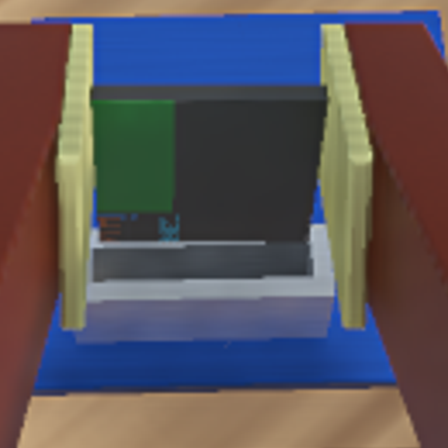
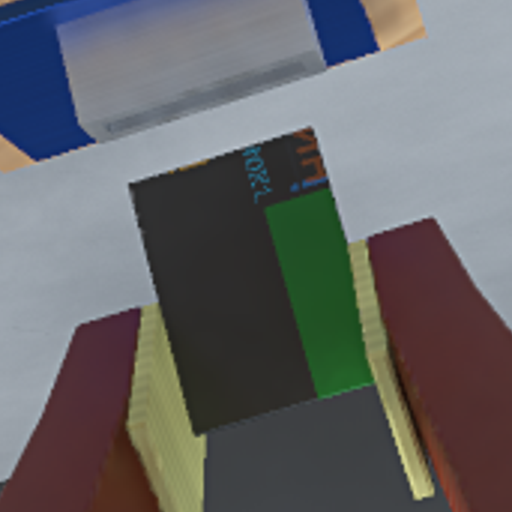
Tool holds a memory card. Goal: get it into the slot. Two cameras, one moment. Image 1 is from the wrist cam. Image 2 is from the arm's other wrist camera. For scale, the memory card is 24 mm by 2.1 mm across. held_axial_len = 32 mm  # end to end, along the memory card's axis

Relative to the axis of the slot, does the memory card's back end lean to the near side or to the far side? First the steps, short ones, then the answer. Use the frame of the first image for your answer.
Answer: If it were straight, the memory card would be seen about 23° from end-on
It's seen about 26° from end-on
Its back end leans 26 - 23 = 3° to the far side, so its leading end points to the near side
So: far side
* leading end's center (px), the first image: (203,235)
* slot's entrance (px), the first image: (202,262)
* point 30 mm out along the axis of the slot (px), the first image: (208,151)
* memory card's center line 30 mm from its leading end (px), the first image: (208,101)
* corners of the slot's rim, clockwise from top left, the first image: (91,247), (311,242), (314,277), (91,282)
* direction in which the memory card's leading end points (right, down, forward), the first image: [0.00, 0.62, 0.79]
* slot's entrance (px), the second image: (204,98)
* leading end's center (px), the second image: (220,156)
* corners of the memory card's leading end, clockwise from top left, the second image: (127,183), (312,125), (314,129), (131,186)
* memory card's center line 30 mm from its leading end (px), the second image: (286,392)
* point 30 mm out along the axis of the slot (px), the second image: (266,326)
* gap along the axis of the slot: 8.0 mm
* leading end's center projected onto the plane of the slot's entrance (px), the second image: (204,98)
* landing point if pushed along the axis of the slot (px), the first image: (202,262)
